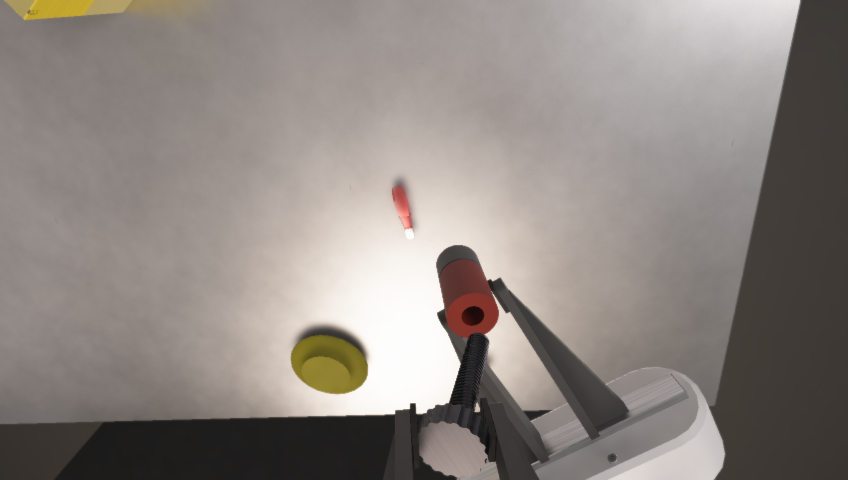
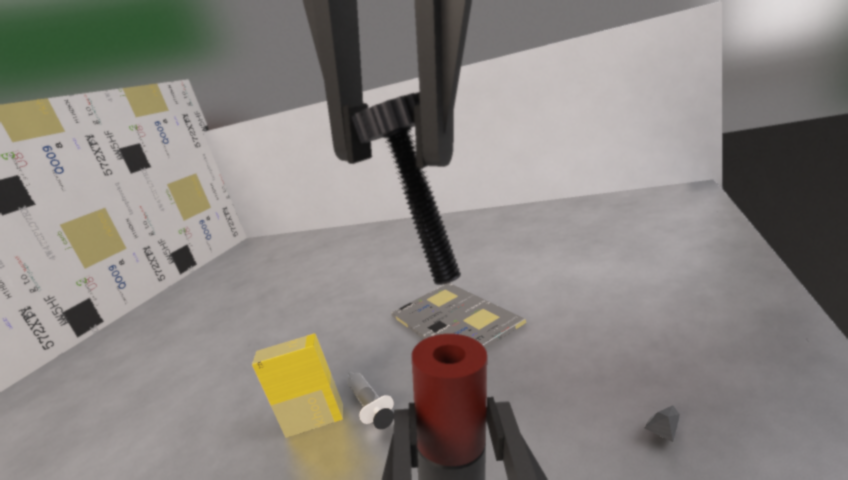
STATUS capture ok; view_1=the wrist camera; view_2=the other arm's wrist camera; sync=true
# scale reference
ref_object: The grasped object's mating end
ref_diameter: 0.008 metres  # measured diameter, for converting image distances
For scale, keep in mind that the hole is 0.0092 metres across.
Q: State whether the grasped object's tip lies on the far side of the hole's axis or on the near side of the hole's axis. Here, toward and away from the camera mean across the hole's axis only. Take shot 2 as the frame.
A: far side

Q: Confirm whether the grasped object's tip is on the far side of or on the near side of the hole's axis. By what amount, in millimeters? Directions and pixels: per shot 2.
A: far side, 3.8 mm

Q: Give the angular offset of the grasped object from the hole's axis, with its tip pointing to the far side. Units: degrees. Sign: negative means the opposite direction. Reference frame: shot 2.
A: -8

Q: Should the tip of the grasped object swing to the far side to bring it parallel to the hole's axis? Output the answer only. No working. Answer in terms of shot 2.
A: yes
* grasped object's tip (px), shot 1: (478, 341)
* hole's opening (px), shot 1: (472, 316)
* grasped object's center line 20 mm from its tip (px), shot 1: (468, 378)
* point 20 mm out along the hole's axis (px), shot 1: (482, 347)
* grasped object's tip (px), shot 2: (447, 279)
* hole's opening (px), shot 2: (449, 354)
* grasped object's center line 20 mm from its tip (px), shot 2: (423, 209)
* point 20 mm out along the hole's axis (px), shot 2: (447, 289)
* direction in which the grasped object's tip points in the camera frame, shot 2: [0.32, 0.93, 0.19]
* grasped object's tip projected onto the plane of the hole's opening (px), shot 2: (449, 346)
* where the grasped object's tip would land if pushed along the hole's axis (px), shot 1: (469, 308)

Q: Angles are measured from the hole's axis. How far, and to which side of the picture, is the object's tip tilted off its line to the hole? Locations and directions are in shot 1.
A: 18° to the right
